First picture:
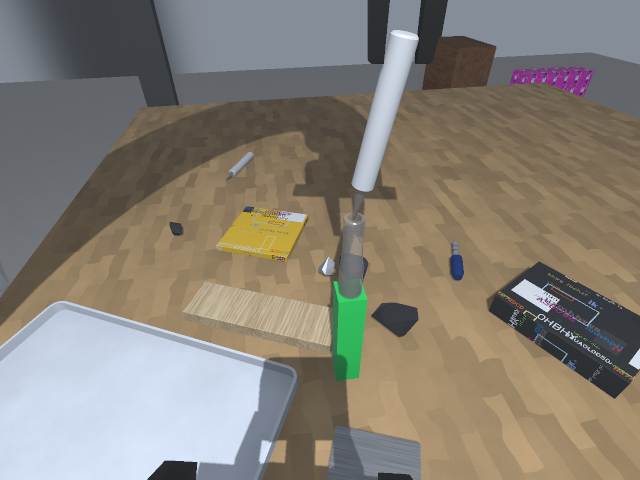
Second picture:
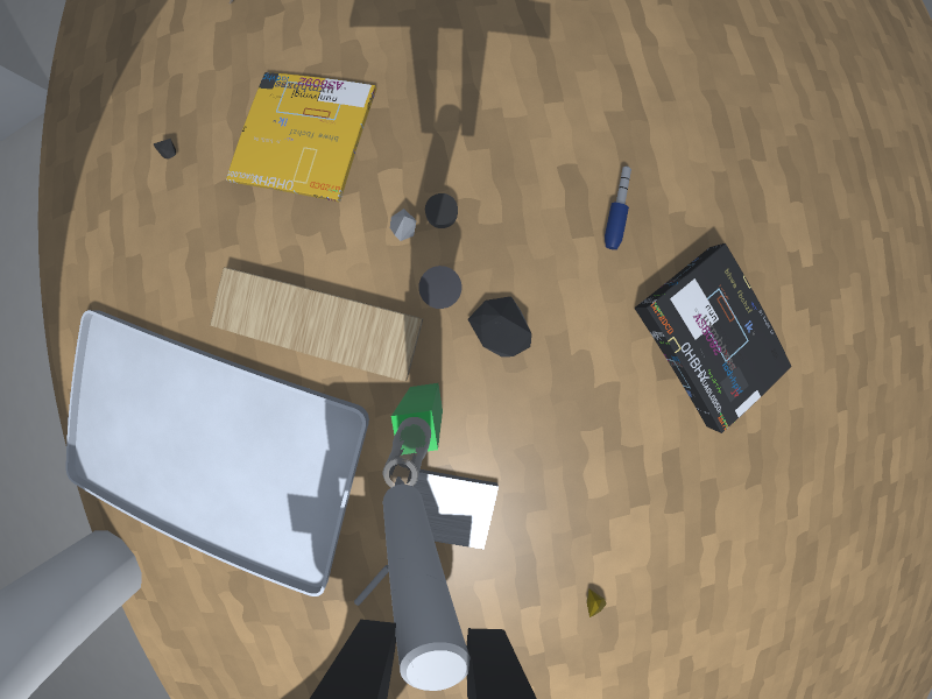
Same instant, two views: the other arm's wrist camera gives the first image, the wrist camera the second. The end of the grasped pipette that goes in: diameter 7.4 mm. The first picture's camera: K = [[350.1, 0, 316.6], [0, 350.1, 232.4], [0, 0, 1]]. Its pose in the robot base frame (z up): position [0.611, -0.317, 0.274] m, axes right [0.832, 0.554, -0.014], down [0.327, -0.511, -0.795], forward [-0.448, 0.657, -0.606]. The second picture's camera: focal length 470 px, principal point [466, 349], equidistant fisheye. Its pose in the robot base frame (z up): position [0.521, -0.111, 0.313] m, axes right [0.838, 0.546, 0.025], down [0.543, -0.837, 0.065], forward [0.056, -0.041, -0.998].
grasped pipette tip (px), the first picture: [354, 215]
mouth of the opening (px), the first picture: [354, 217]
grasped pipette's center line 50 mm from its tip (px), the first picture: [377, 133]
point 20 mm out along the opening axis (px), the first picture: [356, 187]
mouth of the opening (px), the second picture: [400, 474]
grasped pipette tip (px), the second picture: [398, 478]
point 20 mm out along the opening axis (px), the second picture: [393, 495]
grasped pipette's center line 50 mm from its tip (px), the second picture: [411, 550]
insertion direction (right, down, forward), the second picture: [-0.02, -0.06, 1.00]
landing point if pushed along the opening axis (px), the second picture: [399, 476]
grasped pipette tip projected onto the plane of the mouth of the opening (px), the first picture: [353, 218]
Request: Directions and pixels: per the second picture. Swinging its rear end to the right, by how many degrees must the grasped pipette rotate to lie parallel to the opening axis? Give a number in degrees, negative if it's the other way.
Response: -10.0
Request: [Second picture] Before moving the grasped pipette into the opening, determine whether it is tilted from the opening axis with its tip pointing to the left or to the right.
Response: left
